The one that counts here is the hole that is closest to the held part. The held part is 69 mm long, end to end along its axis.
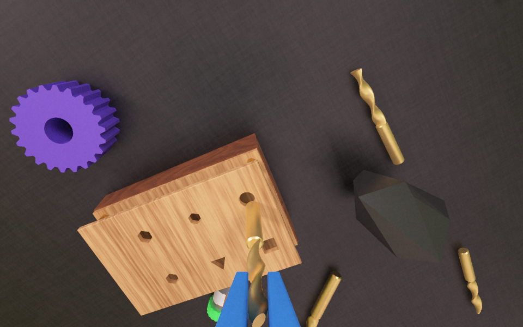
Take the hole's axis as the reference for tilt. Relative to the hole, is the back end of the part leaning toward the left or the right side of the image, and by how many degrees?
Toward the right side, 2 degrees
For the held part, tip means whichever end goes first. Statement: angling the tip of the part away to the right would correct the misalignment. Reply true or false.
true
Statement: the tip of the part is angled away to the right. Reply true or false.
false
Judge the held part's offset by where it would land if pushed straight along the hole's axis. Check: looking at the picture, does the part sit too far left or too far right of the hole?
Too far right
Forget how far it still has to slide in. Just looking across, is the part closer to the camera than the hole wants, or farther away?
farther away
